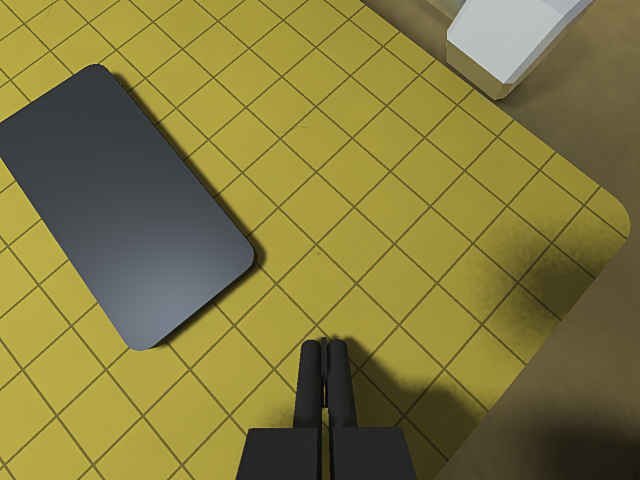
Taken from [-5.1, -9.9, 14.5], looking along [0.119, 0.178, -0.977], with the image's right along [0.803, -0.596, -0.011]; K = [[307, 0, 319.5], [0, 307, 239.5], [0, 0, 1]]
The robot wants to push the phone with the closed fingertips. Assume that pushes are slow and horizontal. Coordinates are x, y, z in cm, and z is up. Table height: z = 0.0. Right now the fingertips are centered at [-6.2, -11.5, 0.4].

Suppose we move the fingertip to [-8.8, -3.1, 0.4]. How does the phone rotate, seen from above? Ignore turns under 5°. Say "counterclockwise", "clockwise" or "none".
none

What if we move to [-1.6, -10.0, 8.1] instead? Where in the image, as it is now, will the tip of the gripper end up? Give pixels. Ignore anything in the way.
[453, 214]
